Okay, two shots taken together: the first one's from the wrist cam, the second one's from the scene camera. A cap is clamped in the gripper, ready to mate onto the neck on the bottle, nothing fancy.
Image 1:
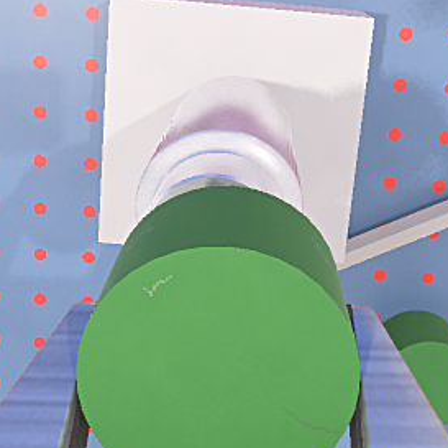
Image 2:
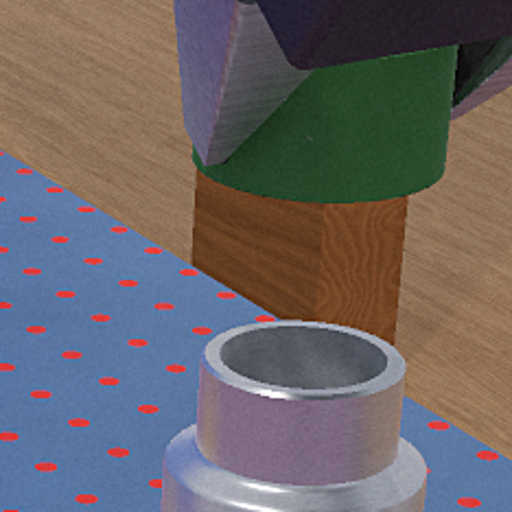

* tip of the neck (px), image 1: [213, 244]
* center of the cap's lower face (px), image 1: [226, 292]
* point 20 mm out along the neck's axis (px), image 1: [205, 298]
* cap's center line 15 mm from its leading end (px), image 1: [220, 352]
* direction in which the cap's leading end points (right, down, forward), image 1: [0.00, -0.18, 0.98]
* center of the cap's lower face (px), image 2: [317, 163]
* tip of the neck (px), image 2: [303, 356]
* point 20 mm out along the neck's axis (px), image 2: [313, 226]
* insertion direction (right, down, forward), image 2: [0.01, 0.88, 0.47]
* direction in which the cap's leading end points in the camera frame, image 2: [0.00, 0.88, 0.47]
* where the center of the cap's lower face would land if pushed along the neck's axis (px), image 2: [303, 339]
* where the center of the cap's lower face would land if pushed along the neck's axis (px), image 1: [233, 220]

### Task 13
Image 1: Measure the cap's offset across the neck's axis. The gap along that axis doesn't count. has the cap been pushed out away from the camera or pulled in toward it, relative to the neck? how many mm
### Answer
pulled in toward the camera, 5.8 mm

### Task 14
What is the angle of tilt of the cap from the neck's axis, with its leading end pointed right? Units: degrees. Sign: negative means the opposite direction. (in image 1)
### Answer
0

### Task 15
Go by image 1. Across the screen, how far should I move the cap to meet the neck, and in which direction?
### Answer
3.3 mm to the left

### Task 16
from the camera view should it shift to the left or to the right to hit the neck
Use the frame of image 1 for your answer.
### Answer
to the left
